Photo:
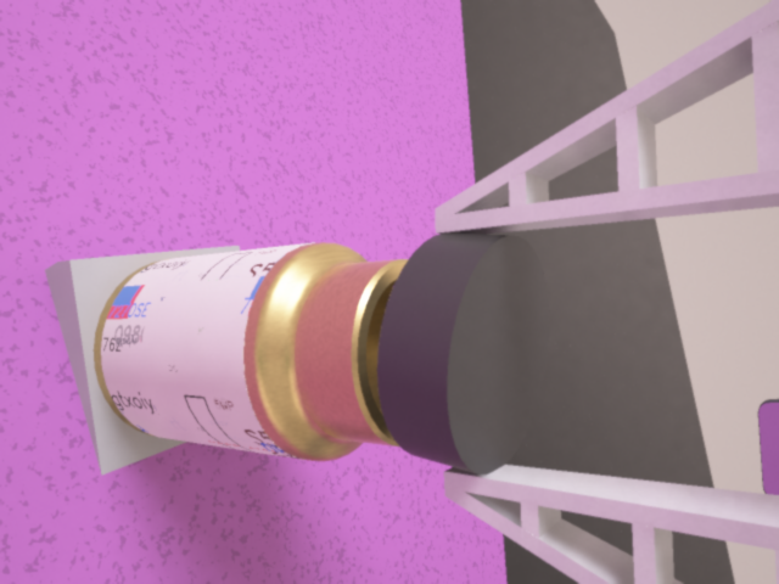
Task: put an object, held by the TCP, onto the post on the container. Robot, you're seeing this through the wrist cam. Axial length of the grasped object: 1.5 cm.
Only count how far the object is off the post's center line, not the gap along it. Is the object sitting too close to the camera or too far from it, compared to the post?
Too close
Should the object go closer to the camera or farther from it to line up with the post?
Farther
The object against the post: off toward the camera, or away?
toward the camera
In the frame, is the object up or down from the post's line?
It's up from the line in the frame.
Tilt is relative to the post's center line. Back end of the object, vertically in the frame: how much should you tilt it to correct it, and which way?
7°, up
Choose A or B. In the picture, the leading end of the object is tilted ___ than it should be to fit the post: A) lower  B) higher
B
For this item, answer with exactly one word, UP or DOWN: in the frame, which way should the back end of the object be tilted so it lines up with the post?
UP
